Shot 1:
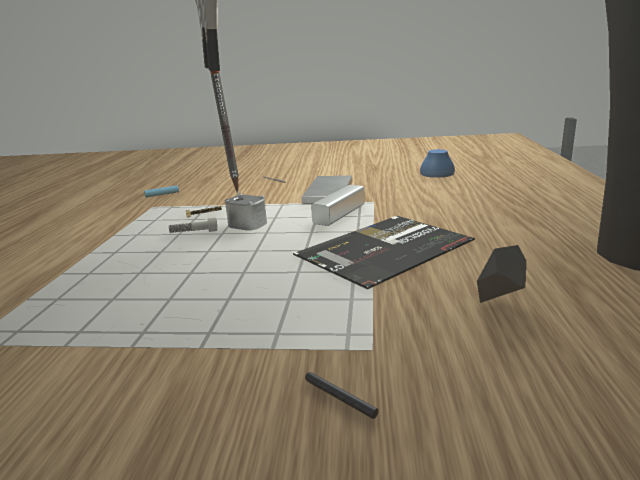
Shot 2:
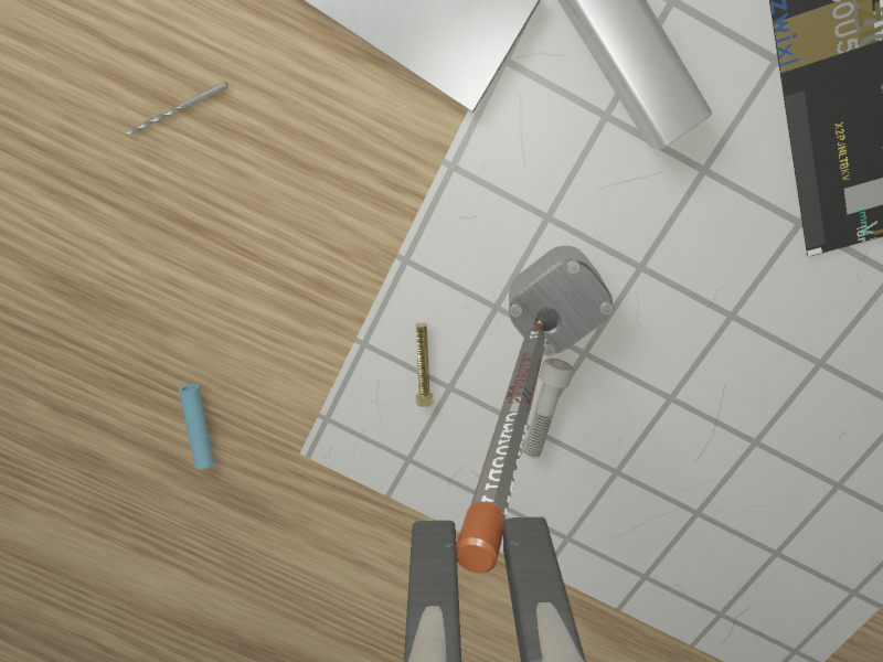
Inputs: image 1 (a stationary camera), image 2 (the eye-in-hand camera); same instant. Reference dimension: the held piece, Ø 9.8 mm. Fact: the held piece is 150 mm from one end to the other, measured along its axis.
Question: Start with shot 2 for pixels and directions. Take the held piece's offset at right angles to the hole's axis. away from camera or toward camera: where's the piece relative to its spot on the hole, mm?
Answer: toward camera, 1 mm
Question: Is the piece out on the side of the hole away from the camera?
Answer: No
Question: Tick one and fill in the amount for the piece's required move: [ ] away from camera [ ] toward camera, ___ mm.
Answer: Away from camera, 1 mm
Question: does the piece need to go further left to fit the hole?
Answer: no
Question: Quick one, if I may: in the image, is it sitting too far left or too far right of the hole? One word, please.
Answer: left
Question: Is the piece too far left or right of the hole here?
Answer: left
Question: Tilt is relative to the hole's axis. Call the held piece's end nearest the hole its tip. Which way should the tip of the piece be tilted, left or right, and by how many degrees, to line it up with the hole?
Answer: Left, 8 degrees
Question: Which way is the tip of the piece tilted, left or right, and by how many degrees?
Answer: Right, 8 degrees
